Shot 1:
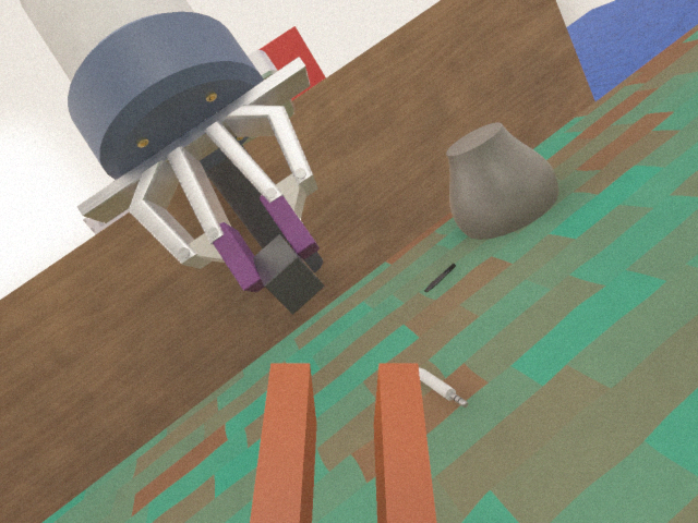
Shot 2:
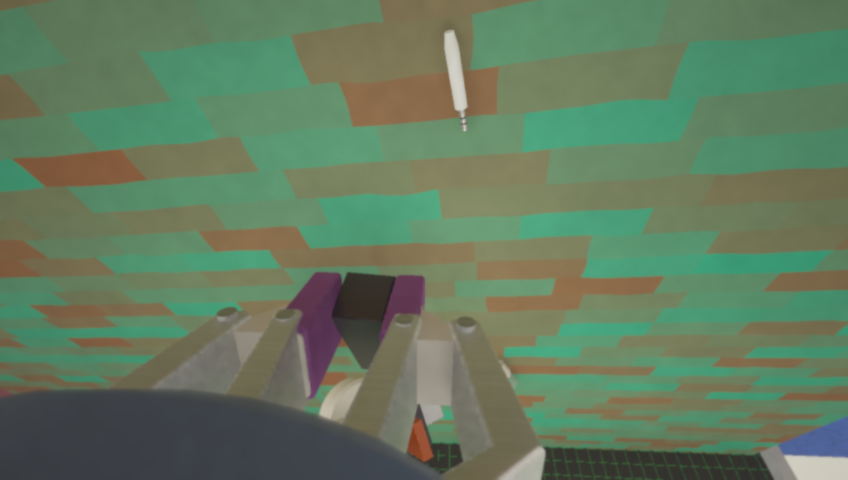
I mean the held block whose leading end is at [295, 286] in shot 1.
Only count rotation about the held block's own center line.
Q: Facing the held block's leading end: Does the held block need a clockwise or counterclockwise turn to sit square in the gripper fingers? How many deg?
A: clockwise, 6°
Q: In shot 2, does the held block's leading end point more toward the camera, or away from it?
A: away
